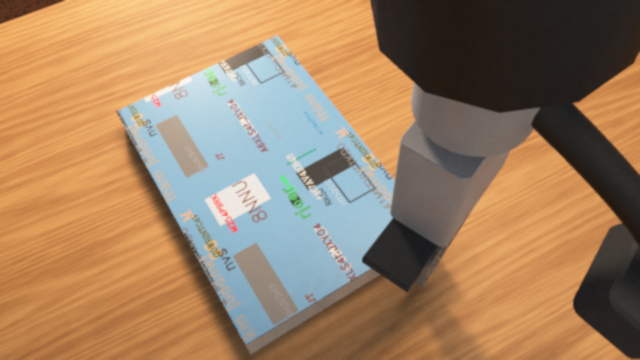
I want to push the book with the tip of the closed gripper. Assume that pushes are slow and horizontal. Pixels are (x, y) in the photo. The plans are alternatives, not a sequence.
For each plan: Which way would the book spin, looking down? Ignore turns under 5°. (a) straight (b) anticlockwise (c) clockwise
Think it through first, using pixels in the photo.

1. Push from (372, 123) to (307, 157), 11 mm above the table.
Center of mass: (265, 174)
Looking along the push, its line passes 4 mm left of the center of mass.
That leaves almost no lever to turn it.
Answer: a

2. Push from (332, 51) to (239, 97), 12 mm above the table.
Center of mass: (265, 174)
Looking along the push, its line passes 64 mm right of the center of mass.
Pushing on the right turns it counterclockwise.
Answer: b

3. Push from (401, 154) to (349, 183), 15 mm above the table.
Center of mass: (265, 174)
Looking along the push, its line passes 37 mm left of the center of mass.
Pushing on the left turns it clockwise.
Answer: c

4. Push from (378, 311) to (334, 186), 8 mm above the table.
Center of mass: (265, 174)
Looking along the push, its line passes 40 mm right of the center of mass.
Pushing on the right turns it counterclockwise.
Answer: b

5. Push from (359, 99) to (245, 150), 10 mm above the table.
Center of mass: (265, 174)
Looking along the push, its line passes 24 mm right of the center of mass.
Pushing on the right turns it counterclockwise.
Answer: b

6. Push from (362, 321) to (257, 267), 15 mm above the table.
Center of mass: (265, 174)
Looking along the push, its line passes 59 mm left of the center of mass.
Pushing on the left turns it clockwise.
Answer: c

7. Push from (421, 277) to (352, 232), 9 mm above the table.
Center of mass: (265, 174)
The line of the push goes through the center of mass.
That leaves almost no lever to turn it.
Answer: a

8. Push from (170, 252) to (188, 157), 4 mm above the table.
Center of mass: (265, 174)
Looking along the push, its line passes 55 mm left of the center of mass.
Pushing on the left turns it clockwise.
Answer: c
